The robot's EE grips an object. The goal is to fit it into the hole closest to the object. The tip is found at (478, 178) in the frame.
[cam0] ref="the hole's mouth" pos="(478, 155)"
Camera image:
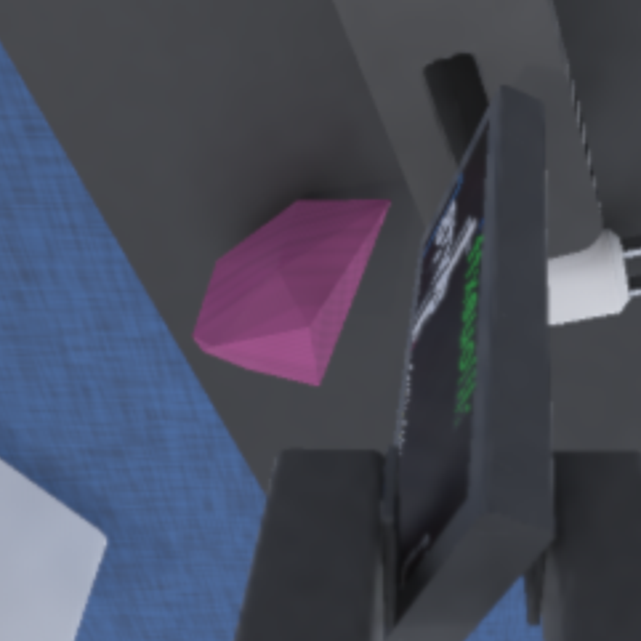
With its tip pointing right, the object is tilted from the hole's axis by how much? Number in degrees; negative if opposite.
3
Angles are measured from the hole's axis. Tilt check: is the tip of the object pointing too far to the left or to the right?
right
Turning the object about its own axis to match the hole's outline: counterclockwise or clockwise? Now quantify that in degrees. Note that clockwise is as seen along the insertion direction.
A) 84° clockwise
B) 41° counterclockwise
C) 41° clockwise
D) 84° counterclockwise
B
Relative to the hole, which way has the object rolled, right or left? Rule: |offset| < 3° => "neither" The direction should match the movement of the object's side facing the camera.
Right
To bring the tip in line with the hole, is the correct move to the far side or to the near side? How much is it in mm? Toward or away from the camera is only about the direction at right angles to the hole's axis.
Near side, 0.4 mm
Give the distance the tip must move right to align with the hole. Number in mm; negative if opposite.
0.1
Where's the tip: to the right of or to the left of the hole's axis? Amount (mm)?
Left, 0.1 mm
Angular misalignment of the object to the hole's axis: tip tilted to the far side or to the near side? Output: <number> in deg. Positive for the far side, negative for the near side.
-3
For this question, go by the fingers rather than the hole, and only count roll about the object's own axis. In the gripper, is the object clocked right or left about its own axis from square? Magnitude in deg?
Right, 22°
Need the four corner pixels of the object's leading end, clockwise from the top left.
(501, 82), (547, 103), (459, 261), (418, 245)
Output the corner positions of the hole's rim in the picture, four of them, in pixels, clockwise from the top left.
(420, 67), (472, 52), (529, 231), (484, 243)
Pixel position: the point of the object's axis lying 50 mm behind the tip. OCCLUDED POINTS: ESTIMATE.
(466, 358)
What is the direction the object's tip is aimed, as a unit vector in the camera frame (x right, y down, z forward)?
[0.01, -0.72, 0.70]
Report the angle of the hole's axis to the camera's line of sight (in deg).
29°
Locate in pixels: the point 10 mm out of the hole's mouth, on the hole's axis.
(479, 181)
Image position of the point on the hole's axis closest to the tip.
(479, 177)
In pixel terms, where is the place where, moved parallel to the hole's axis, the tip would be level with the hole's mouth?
(478, 156)
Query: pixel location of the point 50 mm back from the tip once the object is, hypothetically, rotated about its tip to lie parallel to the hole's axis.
(483, 347)
